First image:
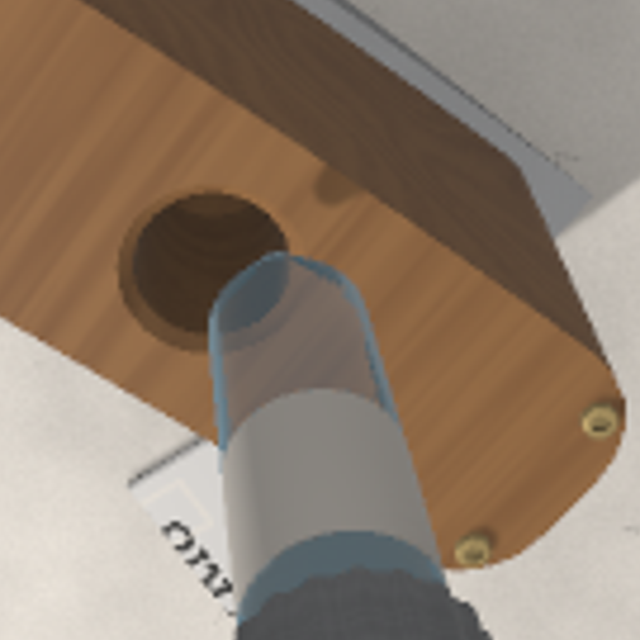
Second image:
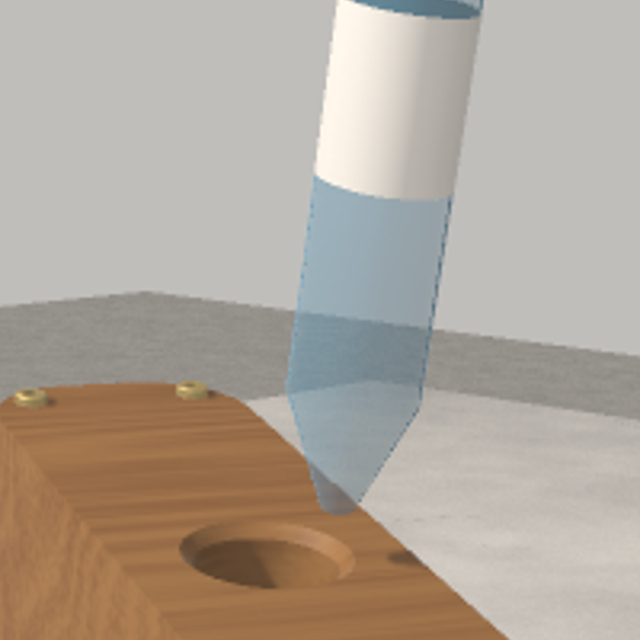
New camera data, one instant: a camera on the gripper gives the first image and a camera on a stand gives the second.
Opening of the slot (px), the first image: x=211, y=271
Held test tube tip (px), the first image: x=276, y=268
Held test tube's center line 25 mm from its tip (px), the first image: x=302, y=400
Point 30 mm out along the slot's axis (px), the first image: x=211, y=429
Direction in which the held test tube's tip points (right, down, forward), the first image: [-0.11, -0.60, 0.79]
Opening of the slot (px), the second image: x=267, y=553
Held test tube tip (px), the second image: x=337, y=508
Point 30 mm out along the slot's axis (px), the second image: x=290, y=282
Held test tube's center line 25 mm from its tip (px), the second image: x=369, y=282
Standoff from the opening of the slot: 6.0 mm
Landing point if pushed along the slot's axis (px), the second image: x=332, y=560
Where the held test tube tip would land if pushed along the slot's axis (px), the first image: x=274, y=242
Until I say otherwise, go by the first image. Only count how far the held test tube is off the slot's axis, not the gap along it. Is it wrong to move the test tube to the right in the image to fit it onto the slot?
Yes
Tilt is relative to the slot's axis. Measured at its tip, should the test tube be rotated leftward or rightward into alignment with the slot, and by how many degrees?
Rightward, 2.8°
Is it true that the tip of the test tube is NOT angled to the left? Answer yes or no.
no
